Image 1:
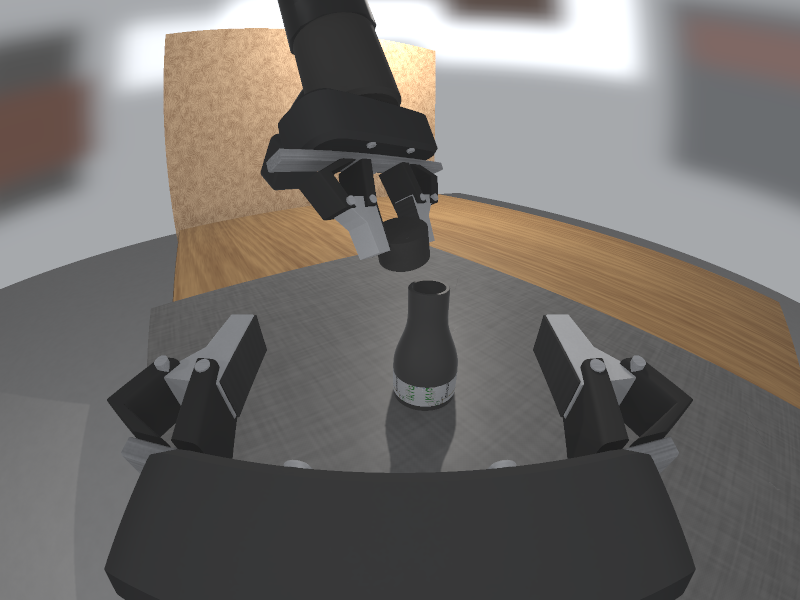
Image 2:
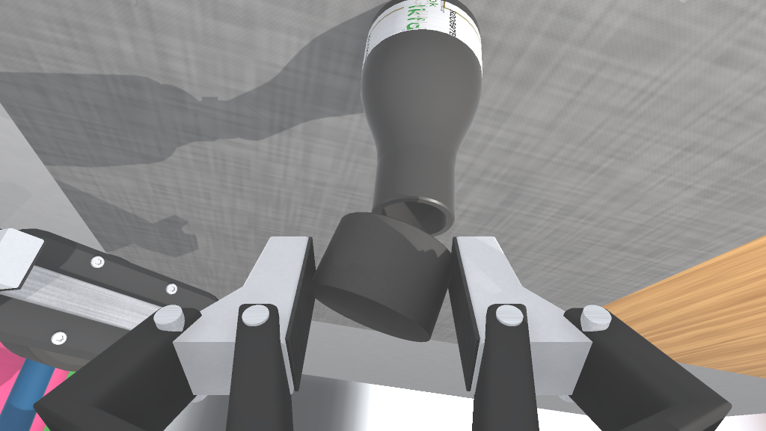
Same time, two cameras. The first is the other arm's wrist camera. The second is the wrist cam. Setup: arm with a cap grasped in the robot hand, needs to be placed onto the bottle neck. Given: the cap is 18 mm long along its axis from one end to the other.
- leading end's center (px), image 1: (404, 256)
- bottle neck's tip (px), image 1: (429, 286)
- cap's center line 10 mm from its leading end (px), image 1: (402, 242)
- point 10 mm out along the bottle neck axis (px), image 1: (429, 270)
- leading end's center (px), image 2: (396, 245)
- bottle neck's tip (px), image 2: (412, 220)
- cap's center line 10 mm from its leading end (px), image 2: (381, 281)
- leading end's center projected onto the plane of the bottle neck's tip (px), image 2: (401, 190)
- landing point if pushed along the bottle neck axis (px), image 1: (404, 282)

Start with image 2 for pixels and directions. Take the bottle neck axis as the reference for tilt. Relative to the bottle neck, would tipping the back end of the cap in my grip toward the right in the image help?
Yes

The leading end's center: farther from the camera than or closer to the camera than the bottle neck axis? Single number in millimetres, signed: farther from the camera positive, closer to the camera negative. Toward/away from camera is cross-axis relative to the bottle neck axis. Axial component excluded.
-15

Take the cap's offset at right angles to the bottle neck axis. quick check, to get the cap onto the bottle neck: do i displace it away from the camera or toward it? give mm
away from the camera, 15 mm

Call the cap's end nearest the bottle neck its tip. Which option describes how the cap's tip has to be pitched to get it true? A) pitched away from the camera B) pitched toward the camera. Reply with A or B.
A

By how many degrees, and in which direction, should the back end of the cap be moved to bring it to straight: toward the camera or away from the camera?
4°, toward the camera

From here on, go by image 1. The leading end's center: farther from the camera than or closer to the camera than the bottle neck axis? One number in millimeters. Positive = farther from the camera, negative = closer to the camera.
+6
